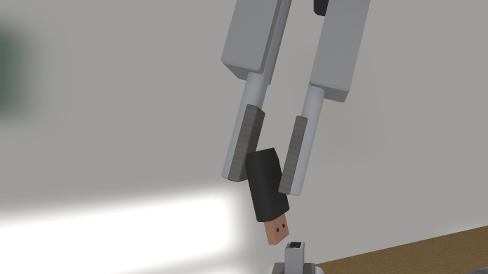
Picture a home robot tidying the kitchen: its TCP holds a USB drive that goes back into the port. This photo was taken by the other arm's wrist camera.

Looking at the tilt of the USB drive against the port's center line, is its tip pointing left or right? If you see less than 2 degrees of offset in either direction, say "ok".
right

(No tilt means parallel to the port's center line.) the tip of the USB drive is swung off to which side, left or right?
right

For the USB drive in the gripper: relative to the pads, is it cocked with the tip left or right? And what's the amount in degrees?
26 degrees right

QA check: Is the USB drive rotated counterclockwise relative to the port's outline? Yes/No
No

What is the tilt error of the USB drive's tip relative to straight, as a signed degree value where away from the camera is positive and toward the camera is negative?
+8°

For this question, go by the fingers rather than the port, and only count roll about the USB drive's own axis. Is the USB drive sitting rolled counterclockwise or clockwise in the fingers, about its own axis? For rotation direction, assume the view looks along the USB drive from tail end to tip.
clockwise

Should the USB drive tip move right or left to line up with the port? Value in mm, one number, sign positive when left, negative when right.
-7.7

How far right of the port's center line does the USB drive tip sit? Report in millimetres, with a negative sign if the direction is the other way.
-7.7

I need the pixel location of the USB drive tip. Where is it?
x=279, y=239

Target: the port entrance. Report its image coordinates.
x=295, y=244

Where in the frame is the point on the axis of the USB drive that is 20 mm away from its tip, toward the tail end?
x=270, y=199

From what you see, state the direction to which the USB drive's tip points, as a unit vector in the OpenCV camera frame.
[0.21, 0.98, 0.00]

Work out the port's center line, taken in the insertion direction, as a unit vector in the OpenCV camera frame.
[-0.02, 0.99, -0.16]

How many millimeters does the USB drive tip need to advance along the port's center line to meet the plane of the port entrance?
1.8 mm

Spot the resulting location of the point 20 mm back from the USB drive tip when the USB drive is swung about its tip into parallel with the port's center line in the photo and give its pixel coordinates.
x=280, y=197

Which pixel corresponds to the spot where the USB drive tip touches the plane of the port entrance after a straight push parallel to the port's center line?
x=279, y=243

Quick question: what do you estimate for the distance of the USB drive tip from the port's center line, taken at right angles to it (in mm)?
8.3
